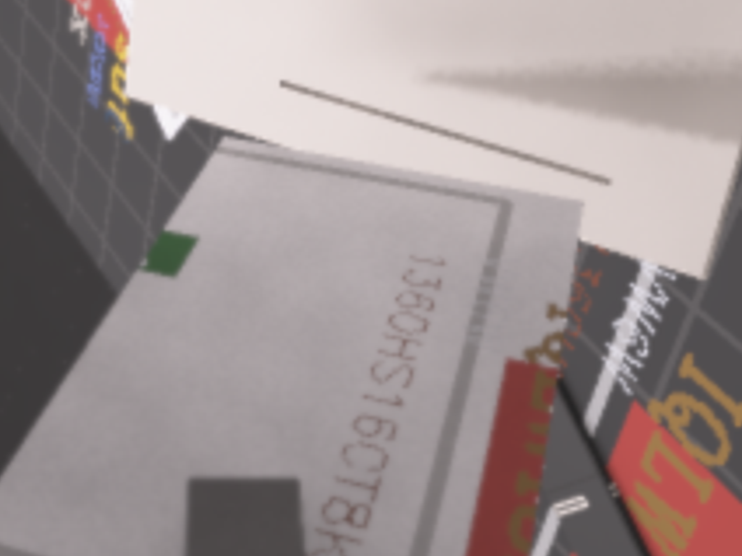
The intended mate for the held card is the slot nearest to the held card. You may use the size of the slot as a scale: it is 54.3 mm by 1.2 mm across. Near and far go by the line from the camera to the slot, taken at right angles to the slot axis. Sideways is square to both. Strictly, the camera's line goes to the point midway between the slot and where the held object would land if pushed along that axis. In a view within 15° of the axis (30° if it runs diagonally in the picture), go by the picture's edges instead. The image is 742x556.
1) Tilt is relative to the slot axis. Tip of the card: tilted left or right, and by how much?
Left by 4°

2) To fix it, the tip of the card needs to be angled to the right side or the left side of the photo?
It needs to be angled to the right side.

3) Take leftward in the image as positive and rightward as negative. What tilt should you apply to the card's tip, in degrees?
-4°

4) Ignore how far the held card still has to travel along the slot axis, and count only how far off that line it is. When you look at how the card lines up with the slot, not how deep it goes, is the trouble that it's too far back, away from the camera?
No

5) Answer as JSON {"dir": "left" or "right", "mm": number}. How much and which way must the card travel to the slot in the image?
{"dir": "right", "mm": 3}

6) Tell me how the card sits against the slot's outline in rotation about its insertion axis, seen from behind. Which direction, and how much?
Counterclockwise, 6 degrees

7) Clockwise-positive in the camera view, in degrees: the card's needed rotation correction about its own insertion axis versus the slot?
6°

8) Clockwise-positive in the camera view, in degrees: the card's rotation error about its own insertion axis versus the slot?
-6°
